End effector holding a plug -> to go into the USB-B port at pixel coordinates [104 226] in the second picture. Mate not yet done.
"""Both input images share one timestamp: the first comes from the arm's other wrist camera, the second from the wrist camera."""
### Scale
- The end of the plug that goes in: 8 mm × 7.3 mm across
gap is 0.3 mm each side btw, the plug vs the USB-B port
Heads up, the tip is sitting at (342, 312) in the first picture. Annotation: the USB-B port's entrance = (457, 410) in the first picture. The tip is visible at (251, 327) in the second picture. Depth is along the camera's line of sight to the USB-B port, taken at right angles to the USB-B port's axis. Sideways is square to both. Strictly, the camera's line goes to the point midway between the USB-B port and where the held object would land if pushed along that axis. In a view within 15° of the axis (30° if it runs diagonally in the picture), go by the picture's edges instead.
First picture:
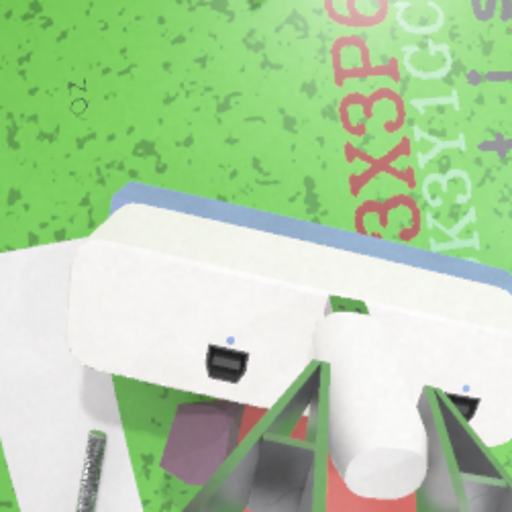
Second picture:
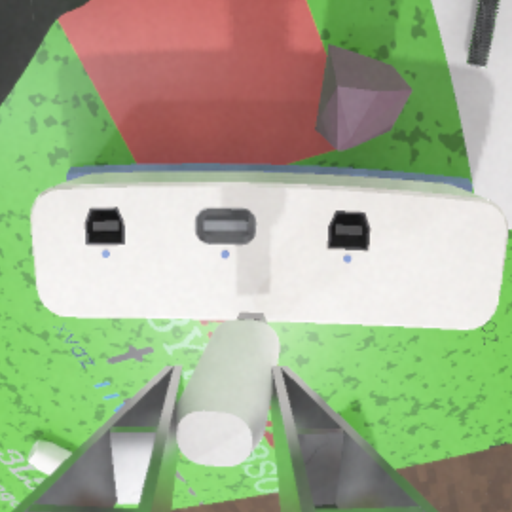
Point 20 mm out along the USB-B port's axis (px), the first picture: (474, 459)
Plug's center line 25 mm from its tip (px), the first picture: (359, 374)
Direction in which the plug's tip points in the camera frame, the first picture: [-0.17, -0.41, 0.89]
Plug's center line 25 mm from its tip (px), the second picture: (237, 369)
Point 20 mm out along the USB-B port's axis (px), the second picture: (79, 244)
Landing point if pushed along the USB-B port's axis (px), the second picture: (252, 318)
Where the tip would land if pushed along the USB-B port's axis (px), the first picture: (341, 299)
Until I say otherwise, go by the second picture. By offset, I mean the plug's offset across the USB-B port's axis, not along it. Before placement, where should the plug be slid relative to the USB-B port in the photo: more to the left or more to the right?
It should be slid more to the left.
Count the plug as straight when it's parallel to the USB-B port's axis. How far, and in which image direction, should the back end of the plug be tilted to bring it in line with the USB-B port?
5° to the right
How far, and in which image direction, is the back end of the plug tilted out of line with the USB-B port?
5° to the left
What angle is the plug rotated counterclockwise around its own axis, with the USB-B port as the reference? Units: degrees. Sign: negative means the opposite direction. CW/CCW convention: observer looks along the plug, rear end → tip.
0
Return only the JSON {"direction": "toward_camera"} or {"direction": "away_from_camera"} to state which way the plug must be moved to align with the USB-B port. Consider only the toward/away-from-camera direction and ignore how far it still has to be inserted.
{"direction": "toward_camera"}
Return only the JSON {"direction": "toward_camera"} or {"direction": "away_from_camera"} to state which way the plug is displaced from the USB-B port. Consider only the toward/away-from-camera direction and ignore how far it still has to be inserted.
{"direction": "away_from_camera"}
